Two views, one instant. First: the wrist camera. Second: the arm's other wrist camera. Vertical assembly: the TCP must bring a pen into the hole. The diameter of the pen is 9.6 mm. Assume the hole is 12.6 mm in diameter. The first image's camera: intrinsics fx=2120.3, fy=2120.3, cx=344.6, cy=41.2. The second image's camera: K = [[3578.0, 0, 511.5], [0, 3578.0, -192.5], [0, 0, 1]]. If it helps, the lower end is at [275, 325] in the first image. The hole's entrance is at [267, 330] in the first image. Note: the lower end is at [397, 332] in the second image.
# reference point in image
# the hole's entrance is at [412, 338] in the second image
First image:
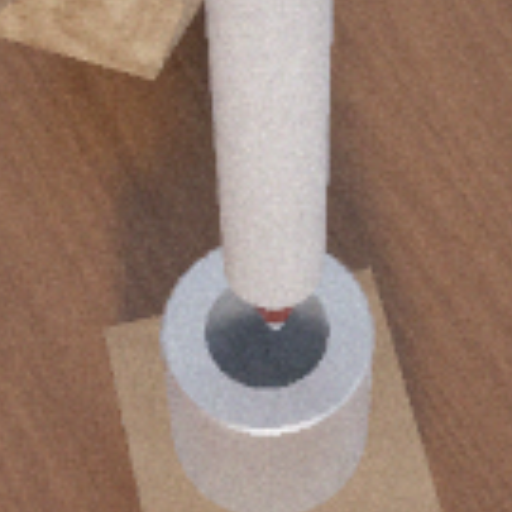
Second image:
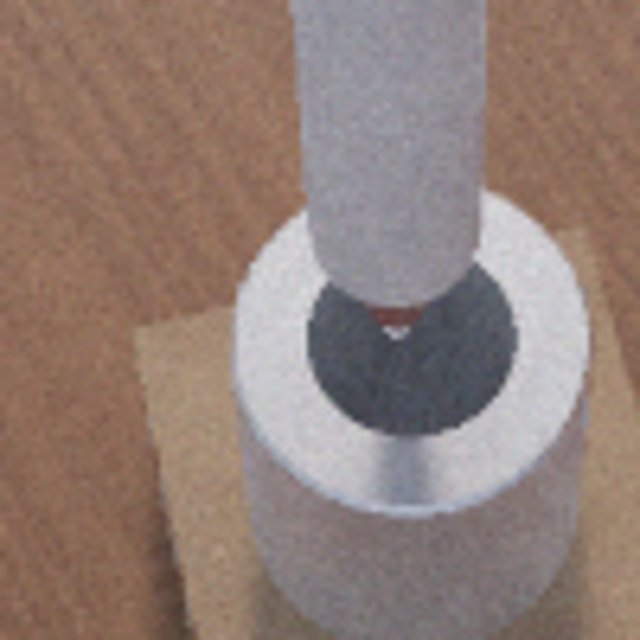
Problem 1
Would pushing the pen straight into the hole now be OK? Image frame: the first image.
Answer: Yes. It's lined up and straight, so push it straight in.
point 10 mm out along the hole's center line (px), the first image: [265, 289]
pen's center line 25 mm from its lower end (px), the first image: [273, 213]
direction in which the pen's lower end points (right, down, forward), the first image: [-0.02, 0.52, 0.85]
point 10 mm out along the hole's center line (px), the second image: [411, 269]
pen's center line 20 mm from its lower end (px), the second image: [394, 187]
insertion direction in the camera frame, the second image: [-0.02, 0.52, 0.85]
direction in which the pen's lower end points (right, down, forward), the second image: [-0.02, 0.52, 0.85]
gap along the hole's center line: 1.1 mm
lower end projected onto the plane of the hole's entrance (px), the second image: [397, 339]
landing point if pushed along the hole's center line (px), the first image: [275, 330]
